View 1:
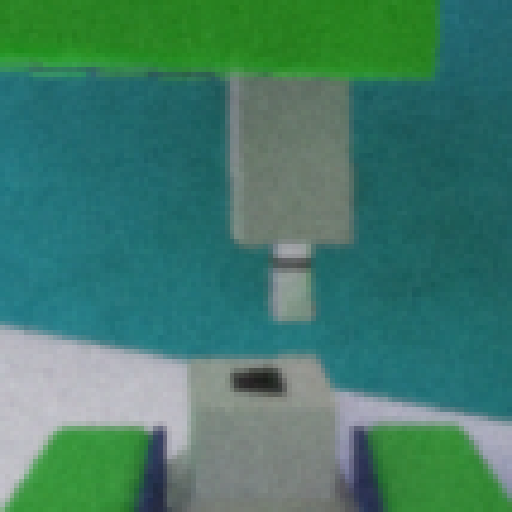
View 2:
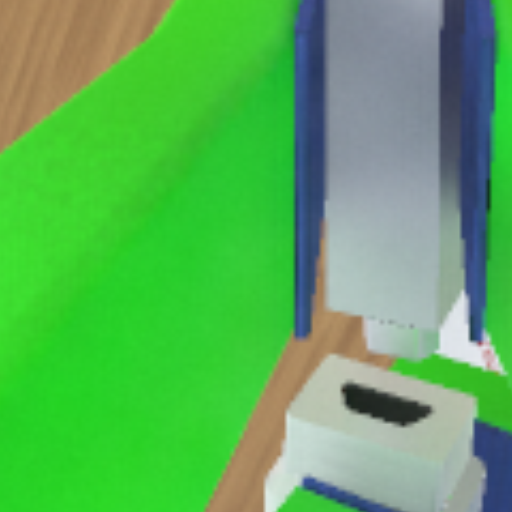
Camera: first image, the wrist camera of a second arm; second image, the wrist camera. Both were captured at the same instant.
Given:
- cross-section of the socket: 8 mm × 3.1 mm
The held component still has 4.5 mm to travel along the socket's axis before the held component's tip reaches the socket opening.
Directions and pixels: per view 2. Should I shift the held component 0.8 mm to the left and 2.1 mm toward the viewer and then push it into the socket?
Not yet. Swing the held component's tail end 4° to the right, pivoting on its tip. Then make that move, and push it straight in.
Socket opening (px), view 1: (257, 381)
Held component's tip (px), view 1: (290, 315)
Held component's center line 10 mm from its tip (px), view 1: (288, 162)
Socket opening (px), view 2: (382, 405)
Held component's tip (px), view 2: (396, 349)
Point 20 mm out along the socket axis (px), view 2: (399, 205)
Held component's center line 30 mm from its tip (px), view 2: (395, 27)
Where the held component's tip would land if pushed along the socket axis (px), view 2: (393, 391)
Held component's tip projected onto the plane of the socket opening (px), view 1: (290, 381)
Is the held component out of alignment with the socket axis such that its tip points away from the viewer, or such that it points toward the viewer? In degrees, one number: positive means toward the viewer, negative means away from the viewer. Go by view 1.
4
